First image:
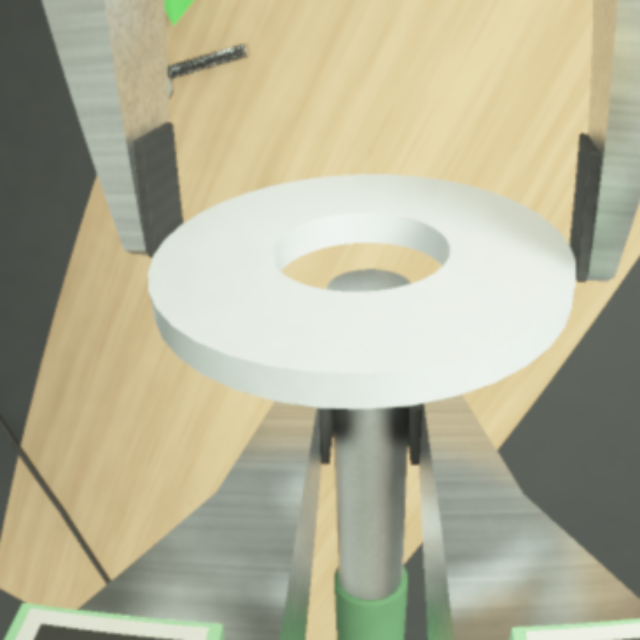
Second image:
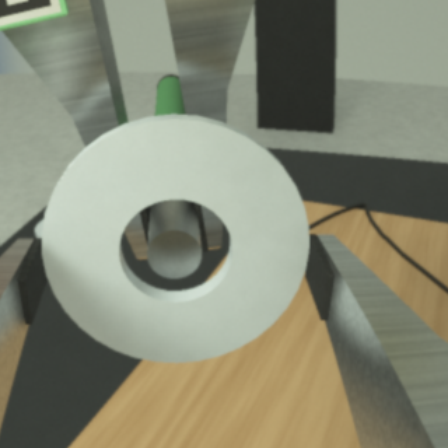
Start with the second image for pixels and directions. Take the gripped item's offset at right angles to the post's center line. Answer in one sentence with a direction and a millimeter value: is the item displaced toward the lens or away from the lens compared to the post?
It is displaced 4.2 mm toward the lens.
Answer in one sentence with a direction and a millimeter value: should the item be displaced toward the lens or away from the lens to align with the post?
It should be displaced 4.2 mm away from the lens.
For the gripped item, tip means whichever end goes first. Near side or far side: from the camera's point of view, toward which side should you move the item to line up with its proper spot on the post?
Far side
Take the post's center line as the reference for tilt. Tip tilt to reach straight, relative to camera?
2.4° toward the camera.
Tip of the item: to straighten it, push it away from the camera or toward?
Toward
